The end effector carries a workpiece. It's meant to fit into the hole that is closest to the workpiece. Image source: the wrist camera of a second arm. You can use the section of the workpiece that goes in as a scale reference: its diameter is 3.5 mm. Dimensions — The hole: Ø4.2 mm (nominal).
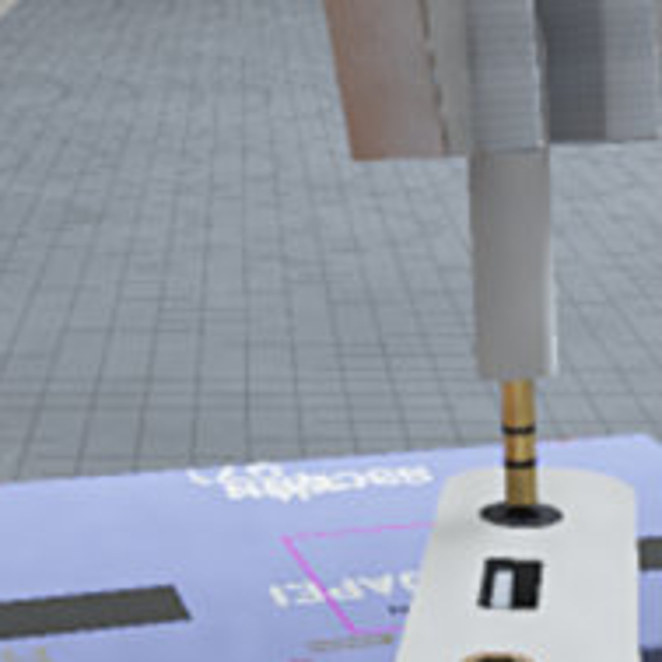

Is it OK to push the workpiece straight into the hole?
No. Tilt the workpiece's upper end 5 deg right and 3 deg toward the camera, pivoting on its tip. Then push it straight in.
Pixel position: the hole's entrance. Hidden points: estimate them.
[521, 514]
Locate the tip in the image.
[521, 504]
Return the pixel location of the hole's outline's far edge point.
[521, 507]
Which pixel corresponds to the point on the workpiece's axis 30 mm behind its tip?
[510, 216]
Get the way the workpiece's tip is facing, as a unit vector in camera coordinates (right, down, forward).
[0.03, 0.98, 0.20]
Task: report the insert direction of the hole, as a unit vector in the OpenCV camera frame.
[-0.05, 0.97, 0.25]
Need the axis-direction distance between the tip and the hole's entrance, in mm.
1.0 mm
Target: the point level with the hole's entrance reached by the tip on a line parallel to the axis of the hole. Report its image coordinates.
[521, 514]
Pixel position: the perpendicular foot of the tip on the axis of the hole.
[521, 505]
